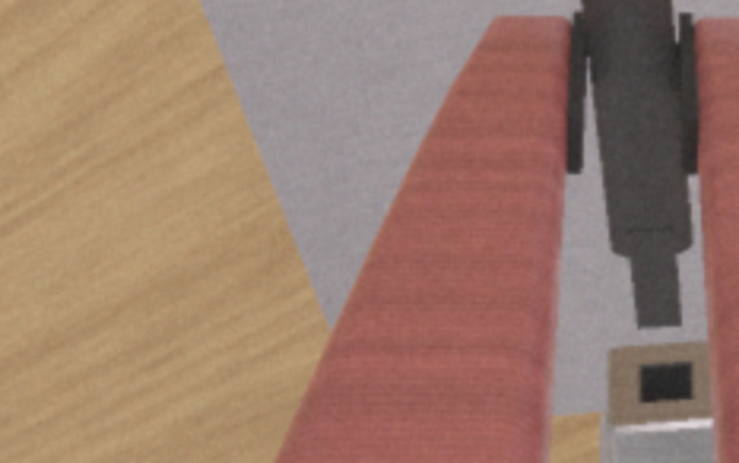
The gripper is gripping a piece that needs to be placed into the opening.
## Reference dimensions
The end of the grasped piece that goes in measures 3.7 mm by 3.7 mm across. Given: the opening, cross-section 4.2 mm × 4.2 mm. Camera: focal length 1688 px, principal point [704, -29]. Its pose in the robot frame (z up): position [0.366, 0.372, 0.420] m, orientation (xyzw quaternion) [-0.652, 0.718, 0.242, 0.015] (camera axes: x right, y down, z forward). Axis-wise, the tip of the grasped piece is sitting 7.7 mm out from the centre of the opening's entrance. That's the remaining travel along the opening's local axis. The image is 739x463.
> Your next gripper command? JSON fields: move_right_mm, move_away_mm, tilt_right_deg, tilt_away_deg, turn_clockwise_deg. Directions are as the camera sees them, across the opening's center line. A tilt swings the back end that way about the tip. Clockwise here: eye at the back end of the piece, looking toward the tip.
{"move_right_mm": 0.0, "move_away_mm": -0.1, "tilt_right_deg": 0, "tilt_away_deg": 0, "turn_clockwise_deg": 0}
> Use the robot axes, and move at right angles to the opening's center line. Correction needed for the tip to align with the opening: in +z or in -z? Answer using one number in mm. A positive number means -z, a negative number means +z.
-0.1
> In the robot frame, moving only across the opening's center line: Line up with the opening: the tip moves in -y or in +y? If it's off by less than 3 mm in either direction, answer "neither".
neither
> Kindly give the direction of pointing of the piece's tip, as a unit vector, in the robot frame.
[-0.97, 0.15, -0.19]
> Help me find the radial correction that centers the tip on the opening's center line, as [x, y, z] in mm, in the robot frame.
[0.0, 0.0, 0.1]
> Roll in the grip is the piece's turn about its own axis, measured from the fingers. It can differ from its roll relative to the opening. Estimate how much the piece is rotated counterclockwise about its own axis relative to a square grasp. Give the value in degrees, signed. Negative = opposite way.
0
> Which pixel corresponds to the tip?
[659, 313]
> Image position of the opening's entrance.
[666, 381]
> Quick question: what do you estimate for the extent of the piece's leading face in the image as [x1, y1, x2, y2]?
[637, 296, 682, 330]
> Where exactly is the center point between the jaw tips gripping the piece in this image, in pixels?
[632, 39]
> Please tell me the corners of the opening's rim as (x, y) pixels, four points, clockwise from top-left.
[641, 366], [689, 362], [691, 397], [642, 401]
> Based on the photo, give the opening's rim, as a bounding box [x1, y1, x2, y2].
[641, 362, 691, 401]
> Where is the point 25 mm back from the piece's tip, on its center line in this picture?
[633, 64]
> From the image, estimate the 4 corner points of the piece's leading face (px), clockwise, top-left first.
[637, 299], [680, 296], [682, 326], [637, 330]
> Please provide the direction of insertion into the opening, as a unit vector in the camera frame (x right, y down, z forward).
[0.07, 0.86, 0.51]
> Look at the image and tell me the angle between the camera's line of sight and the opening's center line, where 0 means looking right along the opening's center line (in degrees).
46 deg
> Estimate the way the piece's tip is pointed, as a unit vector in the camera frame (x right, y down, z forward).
[0.07, 0.86, 0.51]
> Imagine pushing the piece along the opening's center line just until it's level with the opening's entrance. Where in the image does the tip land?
[666, 381]
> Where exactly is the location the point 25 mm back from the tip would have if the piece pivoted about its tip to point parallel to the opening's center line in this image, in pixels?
[633, 64]
